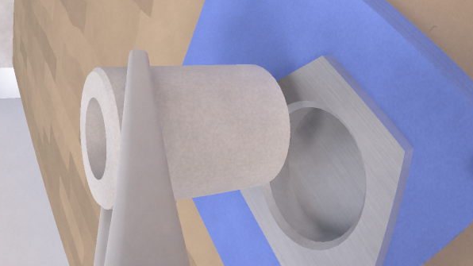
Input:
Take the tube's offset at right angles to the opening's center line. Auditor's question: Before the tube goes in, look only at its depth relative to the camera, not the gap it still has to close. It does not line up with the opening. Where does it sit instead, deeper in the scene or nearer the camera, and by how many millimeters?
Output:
Deeper in the scene, 14.8 mm
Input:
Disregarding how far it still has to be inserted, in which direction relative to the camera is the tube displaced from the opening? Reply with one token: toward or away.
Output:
away
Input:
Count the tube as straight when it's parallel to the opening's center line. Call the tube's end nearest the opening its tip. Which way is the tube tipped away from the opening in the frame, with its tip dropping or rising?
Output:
dropping
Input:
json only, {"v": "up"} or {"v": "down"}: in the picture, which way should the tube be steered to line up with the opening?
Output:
{"v": "down"}
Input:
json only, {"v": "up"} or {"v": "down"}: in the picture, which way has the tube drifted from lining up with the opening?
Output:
{"v": "up"}
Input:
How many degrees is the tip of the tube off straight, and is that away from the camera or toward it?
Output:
2°, toward the camera
